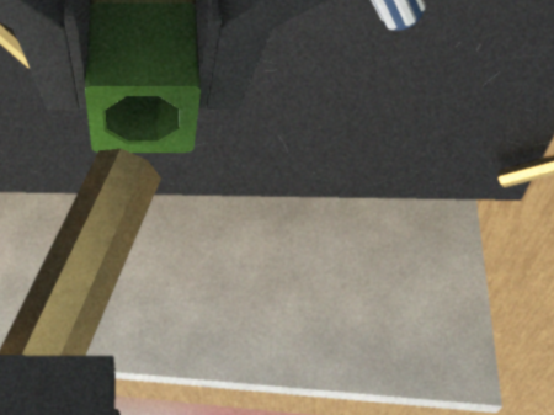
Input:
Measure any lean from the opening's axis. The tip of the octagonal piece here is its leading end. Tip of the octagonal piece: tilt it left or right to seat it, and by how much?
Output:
Left by 20°

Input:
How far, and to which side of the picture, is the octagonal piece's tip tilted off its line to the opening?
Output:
20° to the right

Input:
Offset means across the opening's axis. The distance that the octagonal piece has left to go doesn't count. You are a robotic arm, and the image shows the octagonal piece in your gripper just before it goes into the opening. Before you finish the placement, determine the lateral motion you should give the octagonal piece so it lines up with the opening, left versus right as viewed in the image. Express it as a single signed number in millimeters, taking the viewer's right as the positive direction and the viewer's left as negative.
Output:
+2.7 mm

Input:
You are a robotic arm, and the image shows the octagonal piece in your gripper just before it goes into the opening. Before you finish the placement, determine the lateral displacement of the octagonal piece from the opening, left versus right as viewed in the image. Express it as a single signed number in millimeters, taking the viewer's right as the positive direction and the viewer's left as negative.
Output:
-2.7 mm

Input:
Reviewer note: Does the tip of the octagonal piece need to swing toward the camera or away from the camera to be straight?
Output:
The tip needs to swing 2° toward the camera.
